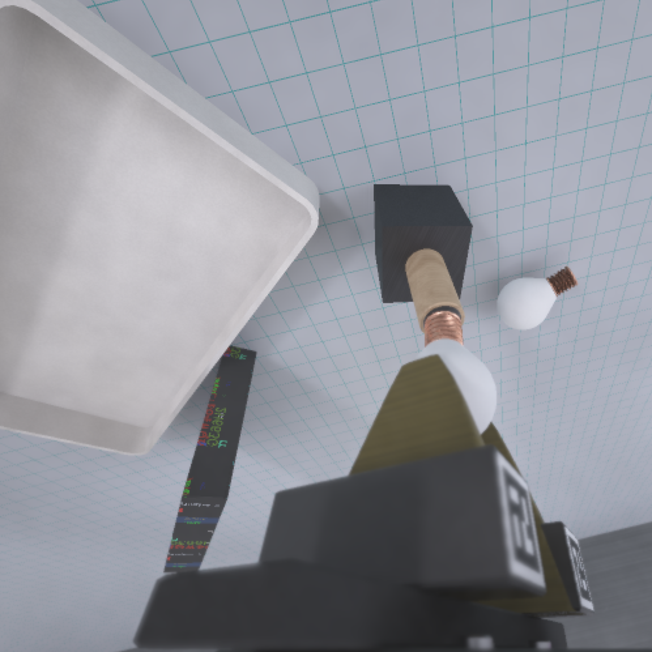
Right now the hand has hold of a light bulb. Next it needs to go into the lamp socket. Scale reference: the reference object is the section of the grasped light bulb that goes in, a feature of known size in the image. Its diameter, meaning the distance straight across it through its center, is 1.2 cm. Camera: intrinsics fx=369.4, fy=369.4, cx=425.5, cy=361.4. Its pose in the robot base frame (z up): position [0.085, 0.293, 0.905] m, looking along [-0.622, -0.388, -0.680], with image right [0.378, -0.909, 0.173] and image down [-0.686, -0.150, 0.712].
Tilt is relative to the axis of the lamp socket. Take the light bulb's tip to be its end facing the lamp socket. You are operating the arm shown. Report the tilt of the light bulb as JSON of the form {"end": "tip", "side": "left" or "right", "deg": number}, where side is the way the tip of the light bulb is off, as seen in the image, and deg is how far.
{"end": "tip", "side": "right", "deg": 11}

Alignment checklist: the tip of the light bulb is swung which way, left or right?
right

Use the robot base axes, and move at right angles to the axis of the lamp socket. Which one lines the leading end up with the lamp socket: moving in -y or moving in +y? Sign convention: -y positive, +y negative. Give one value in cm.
0.01

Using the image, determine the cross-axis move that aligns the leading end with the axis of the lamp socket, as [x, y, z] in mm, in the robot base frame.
[-0.2, -0.1, 0.0]

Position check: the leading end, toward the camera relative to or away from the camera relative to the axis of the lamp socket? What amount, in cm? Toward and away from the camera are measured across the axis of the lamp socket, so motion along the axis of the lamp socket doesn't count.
0.03 cm toward

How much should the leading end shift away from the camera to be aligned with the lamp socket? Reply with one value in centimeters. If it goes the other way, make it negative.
0.03

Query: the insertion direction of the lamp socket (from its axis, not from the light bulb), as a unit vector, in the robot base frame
[0.00, 0.00, -1.00]

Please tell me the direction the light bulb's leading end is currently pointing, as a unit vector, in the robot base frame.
[0.16, -0.12, -0.98]

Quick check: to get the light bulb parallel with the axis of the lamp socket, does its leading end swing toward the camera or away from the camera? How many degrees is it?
3° away
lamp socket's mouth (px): x=442, y=321
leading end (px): x=443, y=323
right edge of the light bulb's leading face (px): x=460, y=320
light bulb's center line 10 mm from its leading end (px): x=444, y=347
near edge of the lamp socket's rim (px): x=437, y=307
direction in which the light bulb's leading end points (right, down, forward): [0.00, -0.79, 0.62]
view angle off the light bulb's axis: 46°
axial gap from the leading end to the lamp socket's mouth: 0.12 cm
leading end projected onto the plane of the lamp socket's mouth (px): x=442, y=320
